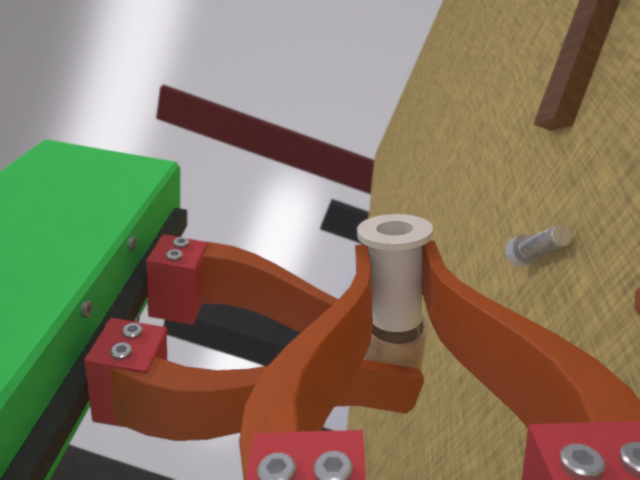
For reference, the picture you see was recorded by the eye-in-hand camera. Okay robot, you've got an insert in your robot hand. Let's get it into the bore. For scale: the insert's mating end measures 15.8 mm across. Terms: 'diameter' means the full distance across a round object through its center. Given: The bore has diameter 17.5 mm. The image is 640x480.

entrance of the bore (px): (395, 323)
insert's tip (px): (396, 317)
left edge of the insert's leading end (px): (370, 316)
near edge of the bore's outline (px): (393, 343)
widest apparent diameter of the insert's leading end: 51 px
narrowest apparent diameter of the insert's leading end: 28 px
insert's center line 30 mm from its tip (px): (394, 228)
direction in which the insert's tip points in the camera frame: [0.08, 0.91, 0.41]
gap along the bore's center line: 3 mm
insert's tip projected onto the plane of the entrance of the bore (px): (395, 323)
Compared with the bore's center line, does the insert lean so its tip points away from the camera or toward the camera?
toward
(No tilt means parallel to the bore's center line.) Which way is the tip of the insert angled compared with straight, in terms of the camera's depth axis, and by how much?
Toward the camera, 8°
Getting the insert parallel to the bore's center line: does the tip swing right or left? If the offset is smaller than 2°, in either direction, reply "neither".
left
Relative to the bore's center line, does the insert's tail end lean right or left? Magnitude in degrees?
left, 5°
